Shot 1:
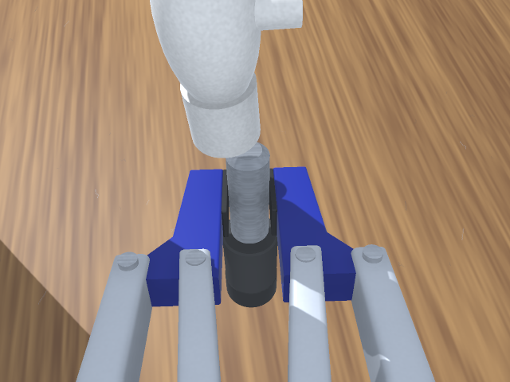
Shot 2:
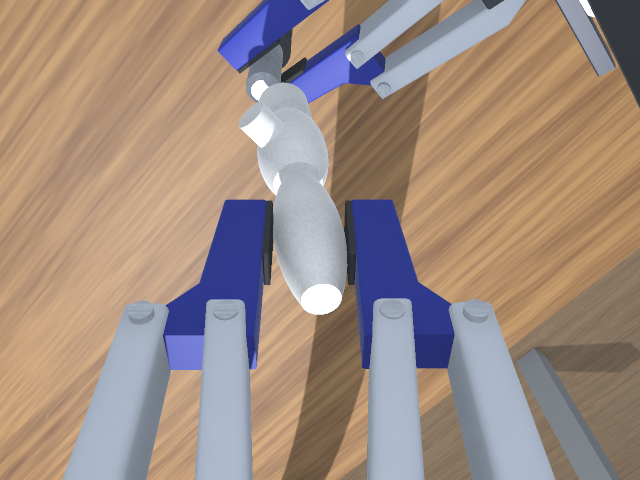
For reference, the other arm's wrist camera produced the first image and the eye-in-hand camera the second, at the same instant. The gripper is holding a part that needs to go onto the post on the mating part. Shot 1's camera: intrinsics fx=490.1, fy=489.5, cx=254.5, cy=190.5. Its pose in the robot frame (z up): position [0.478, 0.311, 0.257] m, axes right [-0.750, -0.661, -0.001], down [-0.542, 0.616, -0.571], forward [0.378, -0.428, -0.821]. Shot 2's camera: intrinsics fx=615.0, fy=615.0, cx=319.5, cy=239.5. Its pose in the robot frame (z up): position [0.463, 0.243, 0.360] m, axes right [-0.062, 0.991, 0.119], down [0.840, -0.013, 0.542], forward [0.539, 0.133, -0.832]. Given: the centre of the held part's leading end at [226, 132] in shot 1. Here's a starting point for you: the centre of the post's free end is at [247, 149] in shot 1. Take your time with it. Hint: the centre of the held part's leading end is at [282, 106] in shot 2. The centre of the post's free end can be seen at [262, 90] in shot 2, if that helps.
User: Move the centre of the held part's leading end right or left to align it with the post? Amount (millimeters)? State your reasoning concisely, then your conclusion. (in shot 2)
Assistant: Leading end at [282, 106], post at [262, 90]
Gap along the axis ≈ 10.3 mm
Pushed straight on, it lands at [283, 92]
Its miss has a component of 21.2 px right
Scale that way ≈ 2.98 px/mm
Offset = 21.2 / 2.98 = 7.1 mm
=> Left, 7.1 mm

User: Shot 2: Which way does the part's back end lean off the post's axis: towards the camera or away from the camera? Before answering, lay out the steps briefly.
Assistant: Leading end at [282, 106]
50 mm back along its center line: [299, 187]
If it were straight, that would be at [276, 192]
The difference has a component of 6.5 px towards the camera
At about 3.2 px/mm, that's 6.5 / 3.2 = 2.0 mm
Its back end leans asin(2.0 / 50) = 2° that way, so its leading end points away from the camera
=> Towards

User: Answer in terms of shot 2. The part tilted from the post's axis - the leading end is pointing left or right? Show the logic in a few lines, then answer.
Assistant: Leading end at [282, 106]
50 mm back along its center line: [299, 187]
If it were straight, that would be at [276, 192]
The difference has a component of 21.6 px right
At about 3.85 px/mm, that's 21.6 / 3.85 = 5.6 mm
Its back end leans asin(5.6 / 50) = 6° that way, so its leading end points left
=> Left
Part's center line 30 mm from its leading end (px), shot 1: [208, 22]
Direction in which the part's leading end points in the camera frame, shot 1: [0.06, 0.59, 0.80]
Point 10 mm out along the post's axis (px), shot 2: [260, 104]
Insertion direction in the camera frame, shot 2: [-0.02, -0.62, 0.78]
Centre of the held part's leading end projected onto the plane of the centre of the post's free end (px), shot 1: [228, 164]

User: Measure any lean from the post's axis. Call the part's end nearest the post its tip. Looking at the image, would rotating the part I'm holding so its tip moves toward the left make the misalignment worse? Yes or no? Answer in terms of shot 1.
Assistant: No

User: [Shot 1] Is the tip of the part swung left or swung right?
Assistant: It's swung right.
